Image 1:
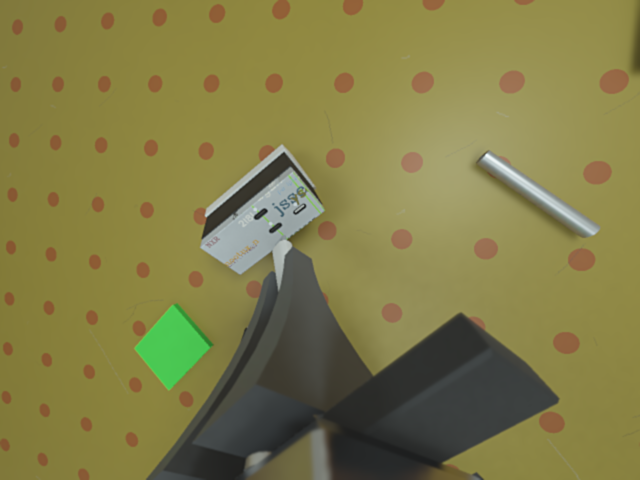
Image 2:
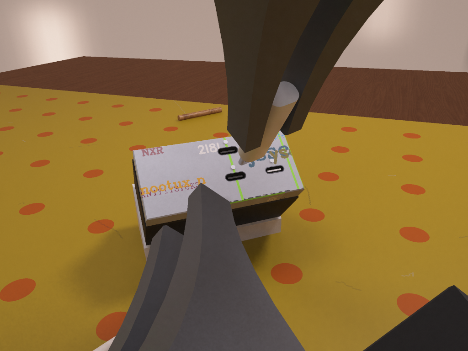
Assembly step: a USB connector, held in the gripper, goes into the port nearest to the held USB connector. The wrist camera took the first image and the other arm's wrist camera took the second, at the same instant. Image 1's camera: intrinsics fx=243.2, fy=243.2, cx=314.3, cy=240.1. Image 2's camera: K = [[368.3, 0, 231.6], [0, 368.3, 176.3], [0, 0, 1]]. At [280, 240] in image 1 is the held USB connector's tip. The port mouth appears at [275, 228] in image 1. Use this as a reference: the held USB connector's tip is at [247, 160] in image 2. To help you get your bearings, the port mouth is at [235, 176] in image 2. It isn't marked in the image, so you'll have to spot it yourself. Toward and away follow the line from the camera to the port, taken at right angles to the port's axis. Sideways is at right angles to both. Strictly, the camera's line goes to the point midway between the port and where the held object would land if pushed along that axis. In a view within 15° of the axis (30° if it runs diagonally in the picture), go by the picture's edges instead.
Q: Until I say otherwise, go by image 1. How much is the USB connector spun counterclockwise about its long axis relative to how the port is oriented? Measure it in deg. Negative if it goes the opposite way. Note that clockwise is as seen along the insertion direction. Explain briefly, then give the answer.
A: Across its tip, its midline runs from [276, 245] to [285, 235]
Matched to the port, that would run from [274, 244] to [286, 236]
So it's rolled about 14° counterclockwise
Answer: 14
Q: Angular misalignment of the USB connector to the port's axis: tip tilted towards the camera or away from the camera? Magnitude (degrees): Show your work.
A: If it were straight, the USB connector would be seen about 35° from end-on
It's seen about 35° from end-on
Its rear end leans 35 - 35 = 0°
Answer: 0 degrees
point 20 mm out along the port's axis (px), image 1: [279, 247]
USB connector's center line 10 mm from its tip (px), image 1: [282, 251]
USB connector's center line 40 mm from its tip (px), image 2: [278, 99]
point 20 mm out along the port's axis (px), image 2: [246, 154]
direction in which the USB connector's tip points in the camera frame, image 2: [-0.20, 0.41, 0.89]
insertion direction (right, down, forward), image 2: [-0.20, 0.41, 0.89]
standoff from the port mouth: 14.9 mm
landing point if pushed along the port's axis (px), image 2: [239, 175]
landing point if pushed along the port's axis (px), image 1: [277, 226]
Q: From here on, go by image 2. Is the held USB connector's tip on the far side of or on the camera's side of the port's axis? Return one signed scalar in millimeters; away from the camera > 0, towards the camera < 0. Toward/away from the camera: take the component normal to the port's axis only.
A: 1.1
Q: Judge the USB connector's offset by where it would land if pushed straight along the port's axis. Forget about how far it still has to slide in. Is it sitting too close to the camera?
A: No
